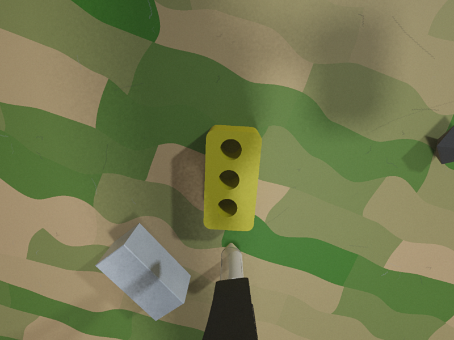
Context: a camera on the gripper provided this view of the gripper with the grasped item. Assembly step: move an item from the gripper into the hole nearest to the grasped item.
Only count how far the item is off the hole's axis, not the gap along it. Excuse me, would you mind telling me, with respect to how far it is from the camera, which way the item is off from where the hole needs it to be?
Too far from the camera
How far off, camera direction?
3 mm too far from the camera.
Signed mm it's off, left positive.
-3 mm
